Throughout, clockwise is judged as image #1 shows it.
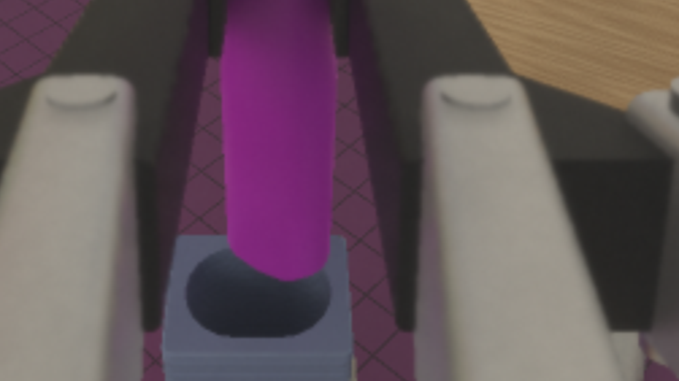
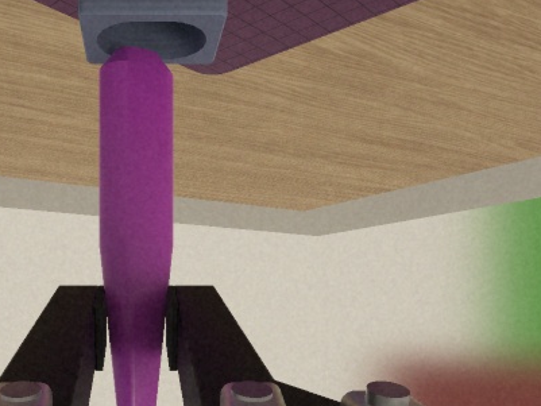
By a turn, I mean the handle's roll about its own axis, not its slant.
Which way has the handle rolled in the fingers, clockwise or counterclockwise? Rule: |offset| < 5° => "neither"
Clockwise
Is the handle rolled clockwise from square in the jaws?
Yes
